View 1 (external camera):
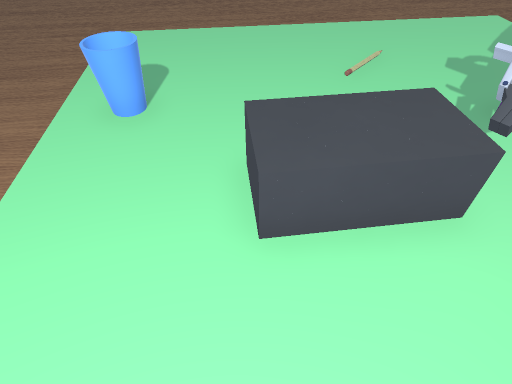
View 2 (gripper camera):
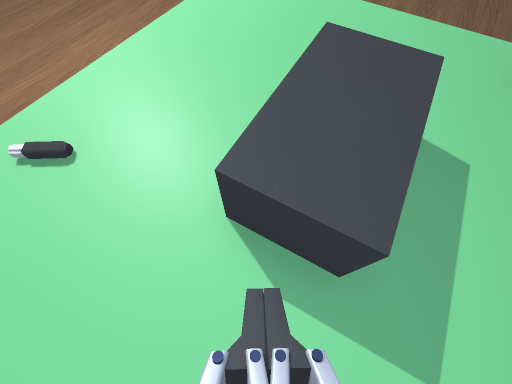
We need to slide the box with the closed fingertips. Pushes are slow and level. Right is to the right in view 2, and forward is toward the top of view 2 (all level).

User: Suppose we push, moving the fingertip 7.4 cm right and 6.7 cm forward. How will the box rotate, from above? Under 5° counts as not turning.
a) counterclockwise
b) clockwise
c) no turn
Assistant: a
